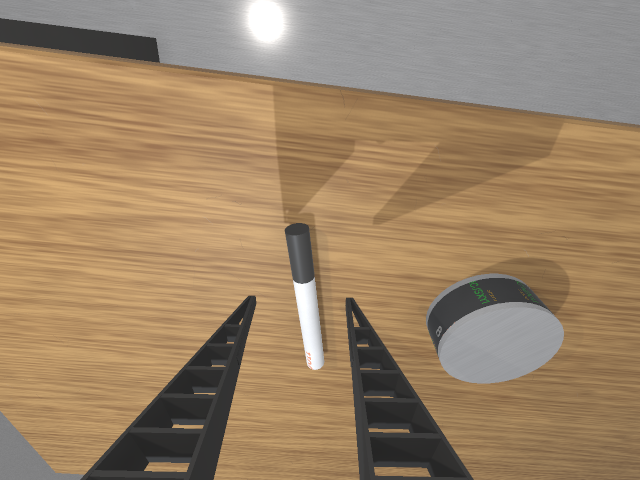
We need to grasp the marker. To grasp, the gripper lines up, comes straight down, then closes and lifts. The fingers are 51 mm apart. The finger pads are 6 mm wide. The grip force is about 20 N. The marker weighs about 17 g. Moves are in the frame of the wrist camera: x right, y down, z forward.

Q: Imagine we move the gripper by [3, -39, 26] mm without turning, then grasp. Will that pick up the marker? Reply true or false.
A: true

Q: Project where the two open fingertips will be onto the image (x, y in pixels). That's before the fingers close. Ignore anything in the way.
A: [268, 232] and [346, 233]

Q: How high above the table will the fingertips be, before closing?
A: 8 mm

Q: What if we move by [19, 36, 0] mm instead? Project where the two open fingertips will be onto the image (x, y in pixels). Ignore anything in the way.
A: [289, 362] and [378, 364]

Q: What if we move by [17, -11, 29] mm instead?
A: [290, 273] and [366, 275]

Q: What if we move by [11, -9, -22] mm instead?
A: [268, 291] and [371, 293]

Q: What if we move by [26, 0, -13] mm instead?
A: [300, 304] and [397, 306]

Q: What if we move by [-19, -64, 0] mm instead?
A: [222, 187] and [312, 189]

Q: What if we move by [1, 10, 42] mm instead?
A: [270, 301] and [342, 302]

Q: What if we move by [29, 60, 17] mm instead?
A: [308, 389] and [389, 391]
